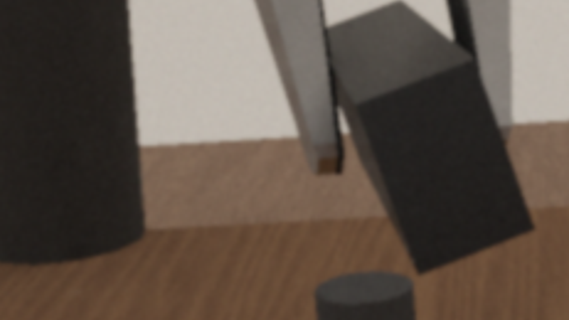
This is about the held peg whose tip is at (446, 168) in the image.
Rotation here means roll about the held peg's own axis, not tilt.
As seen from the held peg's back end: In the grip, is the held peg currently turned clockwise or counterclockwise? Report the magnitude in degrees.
Clockwise, 16 degrees
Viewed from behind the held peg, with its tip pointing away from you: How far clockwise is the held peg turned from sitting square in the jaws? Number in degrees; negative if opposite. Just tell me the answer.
16
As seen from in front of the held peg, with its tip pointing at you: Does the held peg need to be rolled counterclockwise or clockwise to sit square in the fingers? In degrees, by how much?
Clockwise, 16 degrees
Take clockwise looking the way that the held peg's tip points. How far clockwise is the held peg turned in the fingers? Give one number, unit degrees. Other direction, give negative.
16
